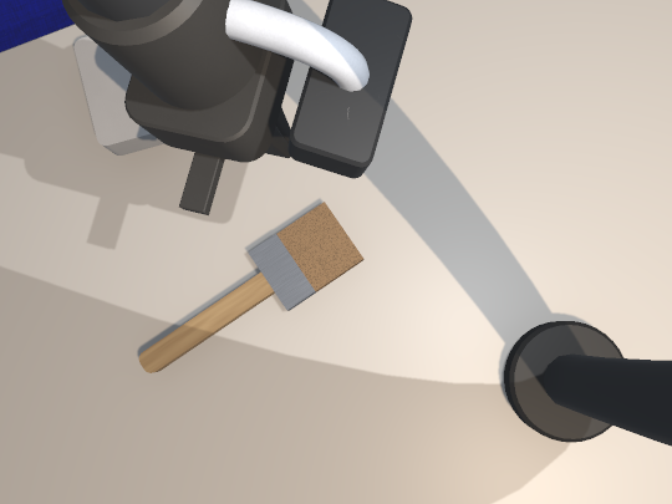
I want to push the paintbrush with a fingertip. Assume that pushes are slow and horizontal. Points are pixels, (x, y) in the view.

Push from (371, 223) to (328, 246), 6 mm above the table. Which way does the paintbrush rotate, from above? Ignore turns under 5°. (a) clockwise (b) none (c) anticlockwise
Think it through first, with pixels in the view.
In the view, it goes mostly left.
The center of mass is at (269, 281).
The push's line passes through the center of mass.
Pushing left, through the center of mass, slides it with almost no turn.
Answer: b
